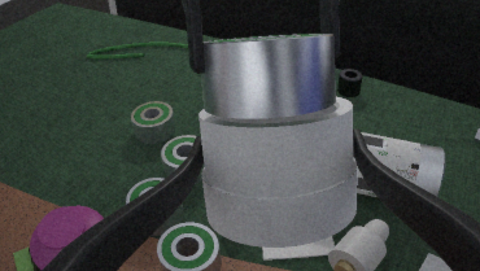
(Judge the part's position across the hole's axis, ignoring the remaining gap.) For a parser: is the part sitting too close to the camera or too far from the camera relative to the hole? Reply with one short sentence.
It is too close to the camera.

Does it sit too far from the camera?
No.

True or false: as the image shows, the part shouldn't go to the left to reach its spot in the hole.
True

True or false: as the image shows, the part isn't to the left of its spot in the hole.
False

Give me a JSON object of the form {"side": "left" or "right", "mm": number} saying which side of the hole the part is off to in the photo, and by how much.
{"side": "left", "mm": 1.8}
